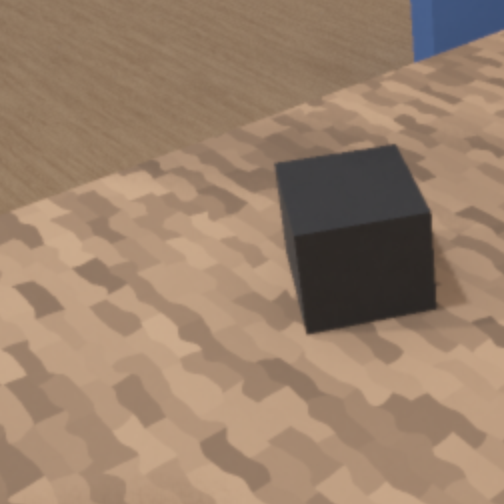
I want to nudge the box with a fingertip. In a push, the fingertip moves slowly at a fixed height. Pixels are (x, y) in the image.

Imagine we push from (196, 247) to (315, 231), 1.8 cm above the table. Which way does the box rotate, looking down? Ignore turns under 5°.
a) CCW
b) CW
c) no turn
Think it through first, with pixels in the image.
In the image, it goes mostly right.
The center of mass is at (353, 234). Projected to the push's height, it's at (354, 246).
The push's line passes above the center of mass.
Pushing right, above the center of mass, turns it clockwise.
Answer: b
